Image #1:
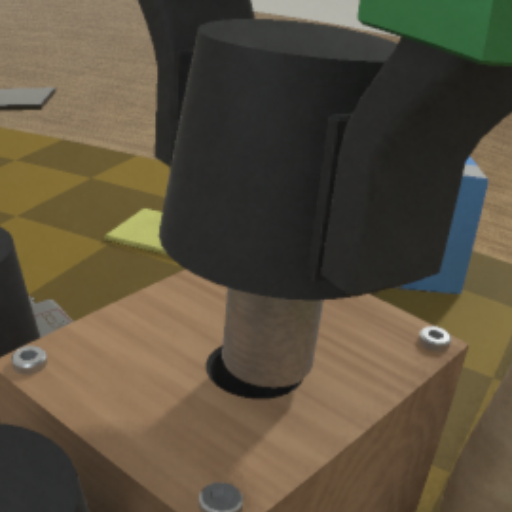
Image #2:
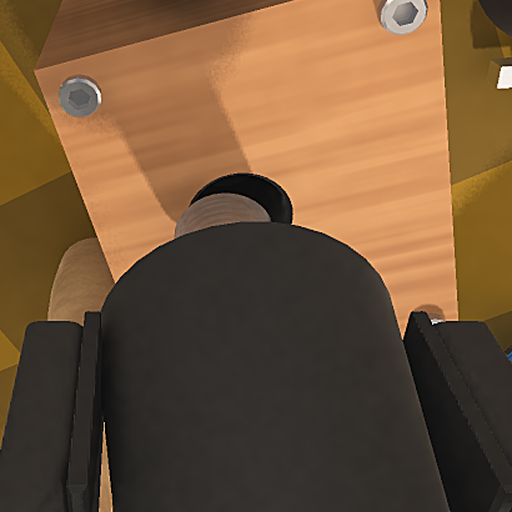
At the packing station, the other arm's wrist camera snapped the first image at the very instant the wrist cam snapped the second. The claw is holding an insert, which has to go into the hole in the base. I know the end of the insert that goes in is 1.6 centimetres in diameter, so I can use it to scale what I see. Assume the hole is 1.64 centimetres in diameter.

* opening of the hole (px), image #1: (255, 367)
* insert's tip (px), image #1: (267, 361)
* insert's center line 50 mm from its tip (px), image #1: (301, 77)
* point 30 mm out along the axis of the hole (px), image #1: (269, 216)
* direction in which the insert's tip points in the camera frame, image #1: [-0.06, 0.76, 0.64]
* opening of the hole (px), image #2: (239, 219)
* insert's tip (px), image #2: (222, 231)
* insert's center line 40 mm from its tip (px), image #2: (264, 451)
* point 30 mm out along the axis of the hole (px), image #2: (271, 352)
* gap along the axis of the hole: 3.6 mm
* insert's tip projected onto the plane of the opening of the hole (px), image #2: (220, 219)
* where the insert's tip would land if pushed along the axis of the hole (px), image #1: (265, 377)
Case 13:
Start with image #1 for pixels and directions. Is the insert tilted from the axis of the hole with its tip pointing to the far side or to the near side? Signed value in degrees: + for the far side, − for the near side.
-1
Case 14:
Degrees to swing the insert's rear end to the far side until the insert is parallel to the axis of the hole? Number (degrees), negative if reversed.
-1
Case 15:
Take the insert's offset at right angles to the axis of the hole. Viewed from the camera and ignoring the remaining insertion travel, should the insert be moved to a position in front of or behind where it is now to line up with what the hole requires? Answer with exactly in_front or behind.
behind
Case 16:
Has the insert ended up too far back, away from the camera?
No
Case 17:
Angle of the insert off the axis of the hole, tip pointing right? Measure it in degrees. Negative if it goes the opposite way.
-1
